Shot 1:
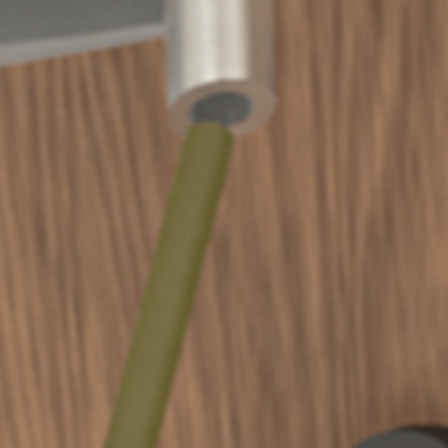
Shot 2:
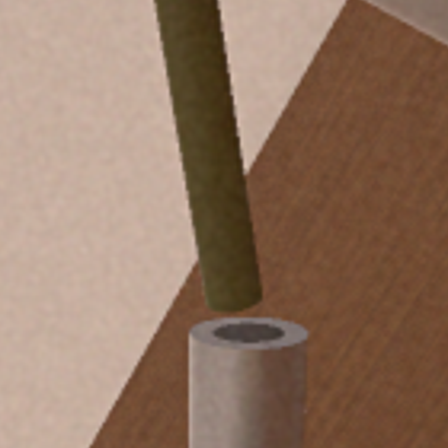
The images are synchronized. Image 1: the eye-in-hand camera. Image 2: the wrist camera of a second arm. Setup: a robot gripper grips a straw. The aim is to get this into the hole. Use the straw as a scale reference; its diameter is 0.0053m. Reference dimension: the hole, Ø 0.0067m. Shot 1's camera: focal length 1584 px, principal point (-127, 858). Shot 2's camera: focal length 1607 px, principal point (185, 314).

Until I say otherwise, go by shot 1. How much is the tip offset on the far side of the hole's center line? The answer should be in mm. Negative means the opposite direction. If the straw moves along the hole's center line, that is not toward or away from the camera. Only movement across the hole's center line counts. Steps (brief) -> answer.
Shot 1: tip at (209, 138), hole at (220, 110)
Shot 2: tip at (234, 298), hole at (248, 332)
Let g be the gap along the axis, d the offset away from shot 1's camera, and s the offset to the right in shot 1
s ≈ -1.2 mm
In shot 1 it looks 2.4 mm out along the axis: 0.85 g + 0.52 d = 2.4
In shot 2 it looks -1.4 mm across the axis (right is positive): 0.93 d + 0.36 s = -1.4
Solving: g = 3.5 mm, d = -1.0 mm
=> -1.0

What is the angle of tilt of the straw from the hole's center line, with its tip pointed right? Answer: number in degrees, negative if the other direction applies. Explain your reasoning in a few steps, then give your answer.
Tip at (209, 138)
30 mm back along its center line: (140, 406)
If it were straight, that would be at (218, 415)
The difference has a component of 77.8 px left
At about 10.1 px/mm, that's 77.8 / 10.1 = 7.7 mm
Its back end leans asin(7.7 / 30) = 15° that way, so its tip points right
=> 15

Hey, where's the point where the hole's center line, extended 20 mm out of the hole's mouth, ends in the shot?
(226, 292)

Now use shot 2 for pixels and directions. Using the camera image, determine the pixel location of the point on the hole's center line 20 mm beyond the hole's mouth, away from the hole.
(251, 119)

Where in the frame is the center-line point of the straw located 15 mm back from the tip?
(210, 149)

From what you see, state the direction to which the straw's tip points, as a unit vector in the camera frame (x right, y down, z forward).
[0.15, 0.87, 0.46]

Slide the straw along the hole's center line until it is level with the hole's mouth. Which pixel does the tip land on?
(234, 334)

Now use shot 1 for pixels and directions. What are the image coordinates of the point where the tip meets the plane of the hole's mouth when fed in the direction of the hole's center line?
(208, 107)

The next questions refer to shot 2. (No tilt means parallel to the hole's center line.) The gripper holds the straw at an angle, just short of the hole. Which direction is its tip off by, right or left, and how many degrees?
Right, 8 degrees

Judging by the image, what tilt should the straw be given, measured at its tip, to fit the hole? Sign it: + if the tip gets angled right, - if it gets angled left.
-8°

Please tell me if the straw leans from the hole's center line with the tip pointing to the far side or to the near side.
far side
